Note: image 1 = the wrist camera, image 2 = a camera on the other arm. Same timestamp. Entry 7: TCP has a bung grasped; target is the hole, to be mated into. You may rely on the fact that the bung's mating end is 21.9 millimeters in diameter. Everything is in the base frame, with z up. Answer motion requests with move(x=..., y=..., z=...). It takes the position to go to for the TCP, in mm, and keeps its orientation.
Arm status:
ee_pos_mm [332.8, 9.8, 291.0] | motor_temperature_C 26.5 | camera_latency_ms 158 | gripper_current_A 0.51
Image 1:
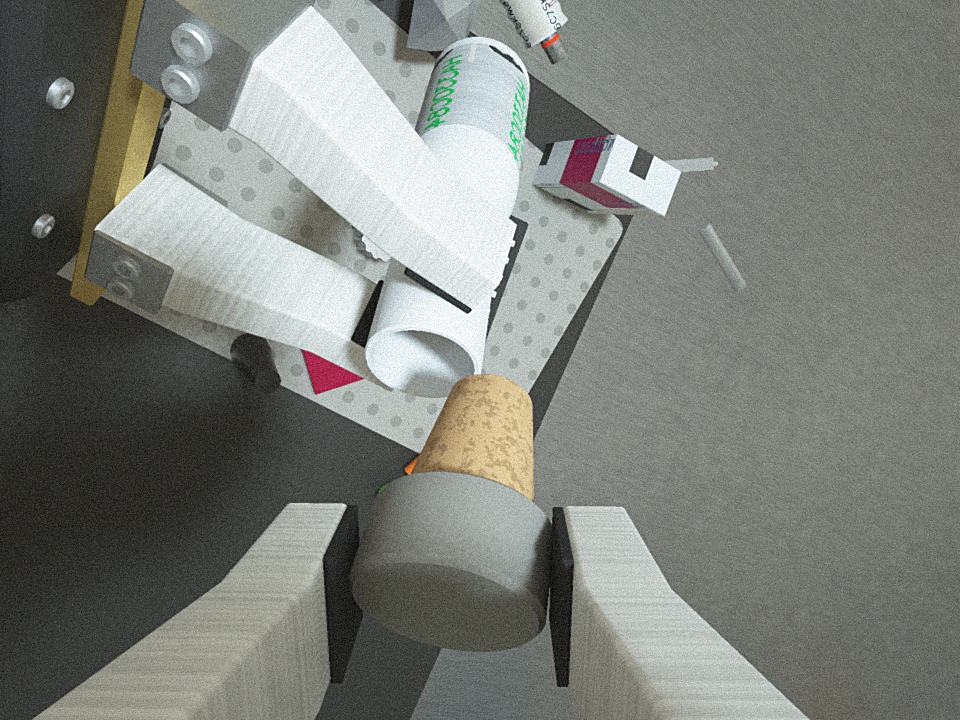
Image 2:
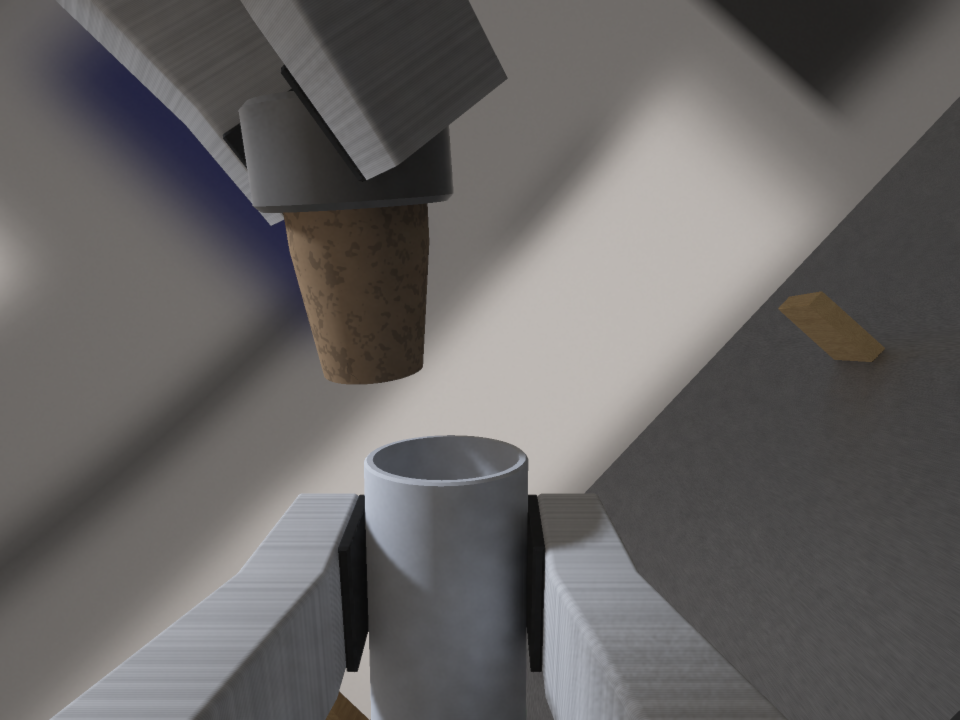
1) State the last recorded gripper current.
0.51 A

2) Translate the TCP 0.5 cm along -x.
move(x=327.8, y=9.8, z=291.0)
